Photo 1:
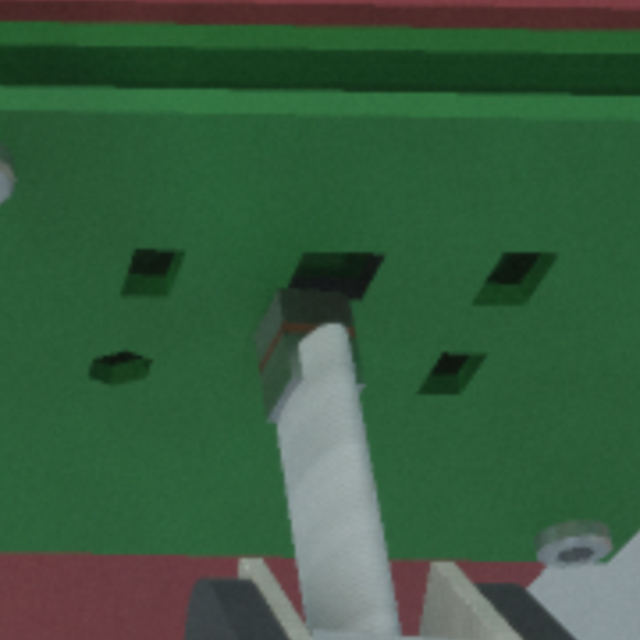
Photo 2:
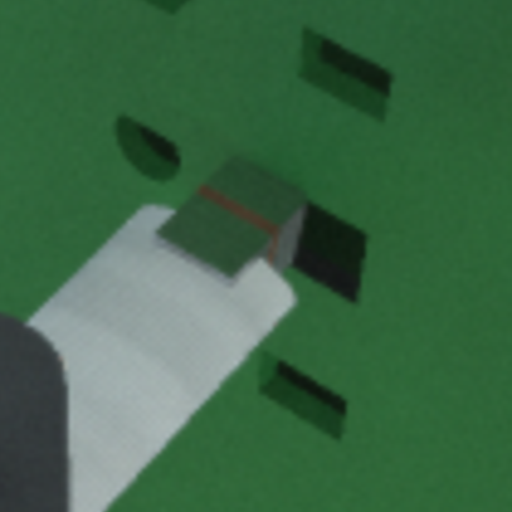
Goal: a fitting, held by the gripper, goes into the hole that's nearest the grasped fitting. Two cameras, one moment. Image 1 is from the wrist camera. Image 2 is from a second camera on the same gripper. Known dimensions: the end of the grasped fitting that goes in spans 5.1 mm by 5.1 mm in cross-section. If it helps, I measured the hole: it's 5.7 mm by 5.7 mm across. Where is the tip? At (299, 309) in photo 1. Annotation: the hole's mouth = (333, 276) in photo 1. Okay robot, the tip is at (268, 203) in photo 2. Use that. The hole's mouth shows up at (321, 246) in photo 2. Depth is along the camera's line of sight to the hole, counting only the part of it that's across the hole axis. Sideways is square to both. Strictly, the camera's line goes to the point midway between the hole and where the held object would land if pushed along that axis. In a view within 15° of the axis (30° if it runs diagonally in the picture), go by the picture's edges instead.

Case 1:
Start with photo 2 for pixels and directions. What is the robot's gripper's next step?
Tilt the fitting's back end 4° toward the top of the picture and 3° further from the camera, pivoting on its tip. Roll it 5° anticlockwise, as seen from its back end. Shift the fitting 3.8 mm toward the bottom of the picture and 0.5 mm nearer to the camera. Then guide it straight in.
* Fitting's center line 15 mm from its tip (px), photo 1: (328, 485)
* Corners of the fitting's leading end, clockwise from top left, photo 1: (279, 287), (341, 292), (319, 331), (259, 326)
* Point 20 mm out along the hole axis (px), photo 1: (371, 532)
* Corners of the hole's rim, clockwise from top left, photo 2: (285, 186), (368, 234), (357, 305), (276, 258)
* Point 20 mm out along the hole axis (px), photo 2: (91, 452)
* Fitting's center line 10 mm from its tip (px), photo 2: (168, 306)
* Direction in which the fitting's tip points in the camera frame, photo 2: [0.60, -0.62, 0.50]
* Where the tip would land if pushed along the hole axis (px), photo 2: (272, 199)
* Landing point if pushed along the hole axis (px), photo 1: (299, 305)
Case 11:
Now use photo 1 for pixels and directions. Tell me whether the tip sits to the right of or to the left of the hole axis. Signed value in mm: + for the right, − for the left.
-2.5
